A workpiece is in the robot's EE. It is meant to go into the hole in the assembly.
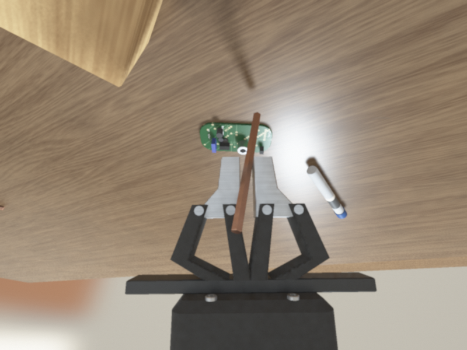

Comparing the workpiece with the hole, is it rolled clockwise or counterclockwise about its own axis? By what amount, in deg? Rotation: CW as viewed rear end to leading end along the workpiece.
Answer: Hard to tell from this view: probably between 24 degrees clockwise and 29 degrees counterclockwise. I'd look again from closer, or from another side.
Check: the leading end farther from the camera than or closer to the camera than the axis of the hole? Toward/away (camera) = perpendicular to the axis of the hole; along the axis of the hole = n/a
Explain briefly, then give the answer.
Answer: Leading end at [257, 114], hole at [243, 150]
Gap along the axis ≈ 1.7 mm
Pushed straight in, it lands at [257, 113]
Its miss has a component of 37.4 px closer to the camera
Scale that way ≈ 1.0 px/mm
Offset = 37.4 / 1.0 = 37.4 mm
Answer: Closer
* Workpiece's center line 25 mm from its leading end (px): [252, 141]
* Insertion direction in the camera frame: [0.06, -0.80, 0.59]
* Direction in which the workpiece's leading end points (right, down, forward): [0.18, -0.79, 0.59]
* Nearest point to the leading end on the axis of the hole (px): [242, 152]
